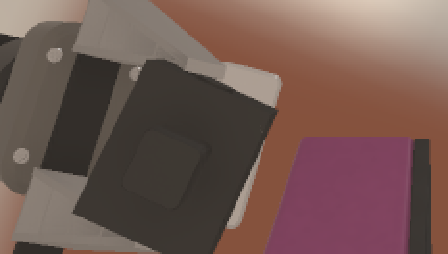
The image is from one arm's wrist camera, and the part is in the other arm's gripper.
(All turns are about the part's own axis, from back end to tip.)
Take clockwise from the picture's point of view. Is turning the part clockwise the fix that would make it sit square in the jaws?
no
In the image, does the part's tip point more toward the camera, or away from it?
toward
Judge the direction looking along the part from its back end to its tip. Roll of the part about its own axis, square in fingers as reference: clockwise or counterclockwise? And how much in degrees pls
counterclockwise, 10.7°
